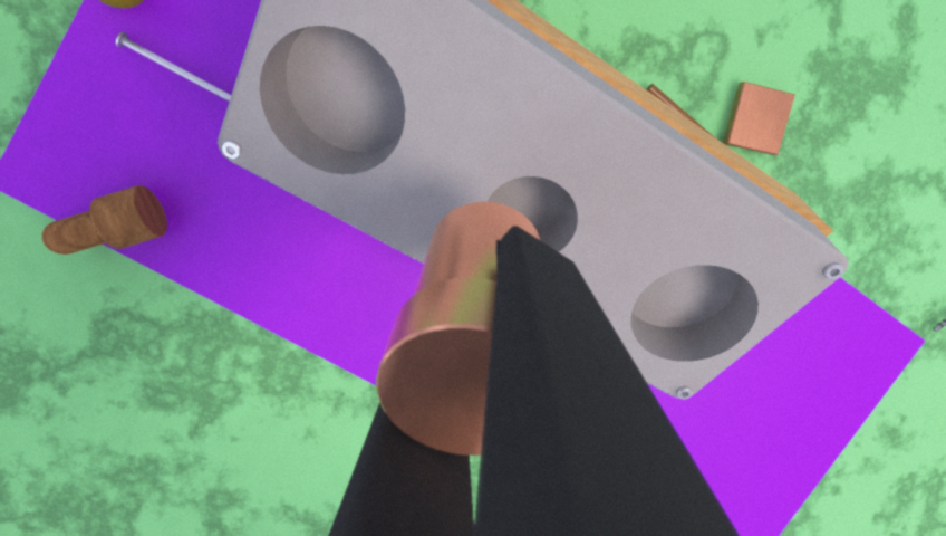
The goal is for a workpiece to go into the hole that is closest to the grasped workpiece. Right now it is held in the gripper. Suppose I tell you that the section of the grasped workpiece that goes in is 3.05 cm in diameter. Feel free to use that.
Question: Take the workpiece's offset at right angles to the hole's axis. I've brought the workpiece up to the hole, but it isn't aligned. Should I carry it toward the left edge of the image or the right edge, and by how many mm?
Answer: The right edge, 12.3 mm

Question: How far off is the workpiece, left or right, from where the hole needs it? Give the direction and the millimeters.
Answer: 12.3 mm left

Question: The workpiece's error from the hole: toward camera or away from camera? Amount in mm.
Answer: Toward camera, 4.6 mm.

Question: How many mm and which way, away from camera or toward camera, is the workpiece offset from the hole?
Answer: 4.6 mm toward the camera.

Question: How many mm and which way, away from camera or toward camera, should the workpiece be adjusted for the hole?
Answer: 4.6 mm away from the camera.
